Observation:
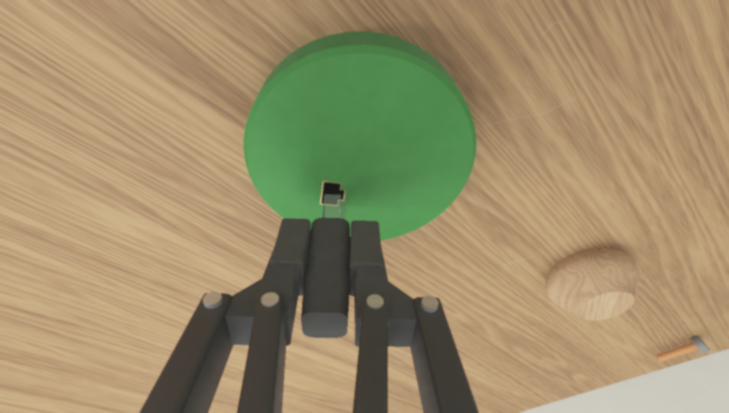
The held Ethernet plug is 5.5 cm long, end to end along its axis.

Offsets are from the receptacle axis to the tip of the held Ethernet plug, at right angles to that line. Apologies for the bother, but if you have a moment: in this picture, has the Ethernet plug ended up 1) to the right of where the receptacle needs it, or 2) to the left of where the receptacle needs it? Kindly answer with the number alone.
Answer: 1
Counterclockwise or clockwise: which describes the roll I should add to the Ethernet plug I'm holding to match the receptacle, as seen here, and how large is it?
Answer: Clockwise, 7°.
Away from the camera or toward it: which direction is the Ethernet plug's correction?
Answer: Toward the camera.
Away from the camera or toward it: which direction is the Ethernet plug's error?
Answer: Away from the camera.
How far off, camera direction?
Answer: 1.6 mm too far from the camera.
